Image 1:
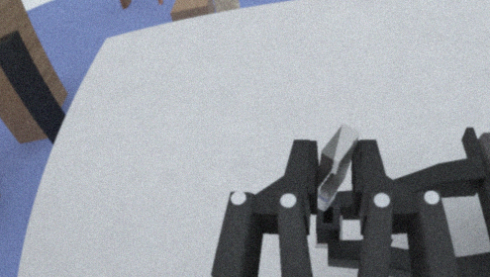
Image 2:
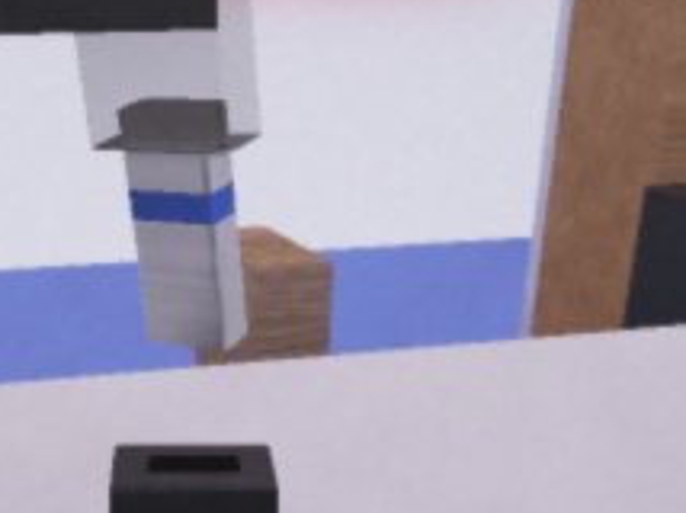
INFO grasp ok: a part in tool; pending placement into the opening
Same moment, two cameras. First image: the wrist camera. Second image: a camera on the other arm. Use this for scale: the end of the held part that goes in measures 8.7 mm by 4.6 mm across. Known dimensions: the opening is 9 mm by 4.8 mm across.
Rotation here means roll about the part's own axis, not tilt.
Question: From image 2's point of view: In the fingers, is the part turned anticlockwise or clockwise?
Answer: clockwise
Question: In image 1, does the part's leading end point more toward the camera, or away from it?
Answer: away
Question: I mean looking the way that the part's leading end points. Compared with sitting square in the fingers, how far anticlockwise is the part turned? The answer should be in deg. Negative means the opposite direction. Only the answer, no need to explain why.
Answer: -32
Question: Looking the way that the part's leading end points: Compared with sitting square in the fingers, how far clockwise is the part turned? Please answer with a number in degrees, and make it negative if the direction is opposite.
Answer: +32
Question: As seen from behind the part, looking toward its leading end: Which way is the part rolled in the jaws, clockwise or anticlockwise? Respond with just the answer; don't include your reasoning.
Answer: clockwise
